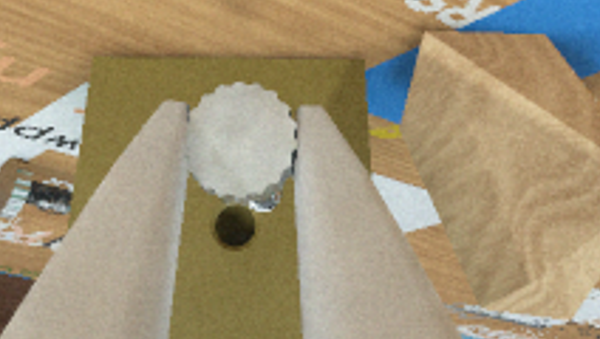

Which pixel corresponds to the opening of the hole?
[235, 223]
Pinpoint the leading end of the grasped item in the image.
[263, 192]
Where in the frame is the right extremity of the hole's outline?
[255, 221]
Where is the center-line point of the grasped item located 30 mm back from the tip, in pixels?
[244, 150]
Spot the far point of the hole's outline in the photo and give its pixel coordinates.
[233, 203]
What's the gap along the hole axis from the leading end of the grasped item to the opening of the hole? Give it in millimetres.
28.3 mm
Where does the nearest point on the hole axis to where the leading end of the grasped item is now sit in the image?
[228, 183]
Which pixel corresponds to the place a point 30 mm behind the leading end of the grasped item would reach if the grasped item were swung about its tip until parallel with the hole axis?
[259, 137]
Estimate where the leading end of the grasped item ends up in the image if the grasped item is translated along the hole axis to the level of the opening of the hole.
[265, 231]
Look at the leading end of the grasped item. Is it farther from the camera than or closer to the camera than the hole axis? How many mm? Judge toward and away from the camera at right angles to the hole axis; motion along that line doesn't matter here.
closer, 2.5 mm
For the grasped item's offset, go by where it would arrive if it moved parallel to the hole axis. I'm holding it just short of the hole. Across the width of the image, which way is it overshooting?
To the right.
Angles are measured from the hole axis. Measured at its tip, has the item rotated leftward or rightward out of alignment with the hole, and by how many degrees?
Rightward, 5°
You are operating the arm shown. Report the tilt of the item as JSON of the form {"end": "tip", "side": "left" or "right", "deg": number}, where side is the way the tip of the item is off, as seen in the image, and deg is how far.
{"end": "tip", "side": "right", "deg": 5}
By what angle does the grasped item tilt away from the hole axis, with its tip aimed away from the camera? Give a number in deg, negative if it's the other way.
4
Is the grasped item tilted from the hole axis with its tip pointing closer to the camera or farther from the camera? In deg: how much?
farther, 4 deg
